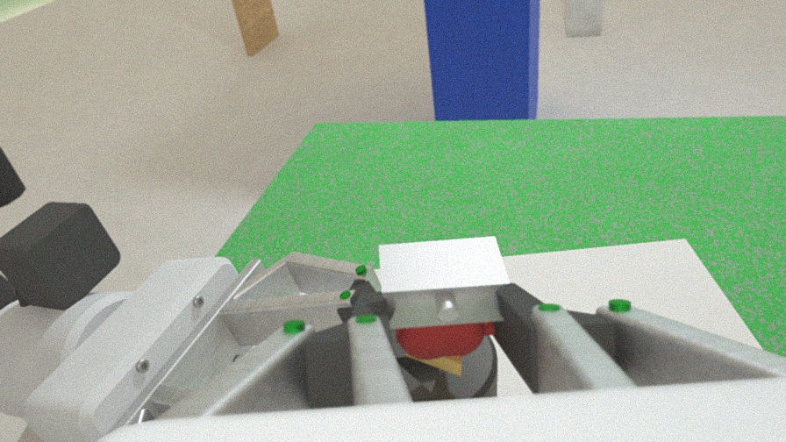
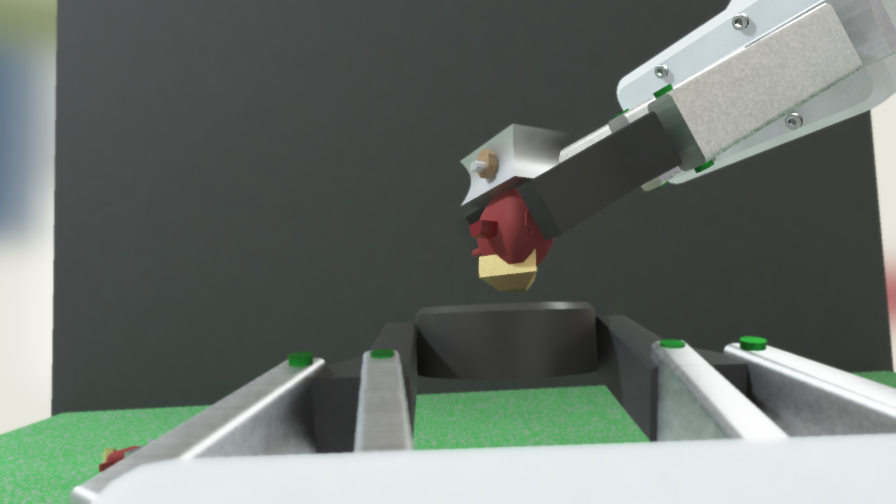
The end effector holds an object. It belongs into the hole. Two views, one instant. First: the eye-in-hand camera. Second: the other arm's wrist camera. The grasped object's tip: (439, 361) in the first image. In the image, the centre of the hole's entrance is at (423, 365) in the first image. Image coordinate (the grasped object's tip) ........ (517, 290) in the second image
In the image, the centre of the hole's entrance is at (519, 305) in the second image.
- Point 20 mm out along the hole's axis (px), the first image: (418, 318)
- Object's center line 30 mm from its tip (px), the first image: (440, 287)
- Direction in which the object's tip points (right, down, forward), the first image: [0.05, 0.78, 0.63]
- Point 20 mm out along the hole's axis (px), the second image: (515, 226)
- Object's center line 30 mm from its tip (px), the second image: (513, 178)
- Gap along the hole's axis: 3.9 mm
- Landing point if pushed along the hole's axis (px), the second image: (517, 305)
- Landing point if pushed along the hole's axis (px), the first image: (440, 369)
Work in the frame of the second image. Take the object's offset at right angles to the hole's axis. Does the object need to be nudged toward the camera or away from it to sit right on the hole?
Toward it
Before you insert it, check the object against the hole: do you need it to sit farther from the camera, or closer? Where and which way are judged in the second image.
Closer
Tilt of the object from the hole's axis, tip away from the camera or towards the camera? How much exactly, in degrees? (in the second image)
Towards, 4°
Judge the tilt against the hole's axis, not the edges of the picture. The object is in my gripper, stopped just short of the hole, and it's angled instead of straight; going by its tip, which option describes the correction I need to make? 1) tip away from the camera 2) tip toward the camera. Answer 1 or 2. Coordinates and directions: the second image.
1
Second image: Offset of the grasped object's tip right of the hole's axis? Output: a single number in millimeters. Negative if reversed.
-0.4
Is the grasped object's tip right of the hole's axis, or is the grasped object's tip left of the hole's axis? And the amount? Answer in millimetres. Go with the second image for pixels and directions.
Left, 0.4 mm
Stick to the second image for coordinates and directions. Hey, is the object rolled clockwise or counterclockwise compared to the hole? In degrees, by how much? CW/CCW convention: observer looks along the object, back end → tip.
Counterclockwise, 23°
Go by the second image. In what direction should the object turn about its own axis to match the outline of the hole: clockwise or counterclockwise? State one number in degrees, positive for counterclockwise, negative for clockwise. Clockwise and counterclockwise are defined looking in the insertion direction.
-23
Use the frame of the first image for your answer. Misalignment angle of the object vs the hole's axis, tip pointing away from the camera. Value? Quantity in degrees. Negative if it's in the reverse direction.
+3
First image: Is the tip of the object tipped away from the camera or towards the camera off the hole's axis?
Away
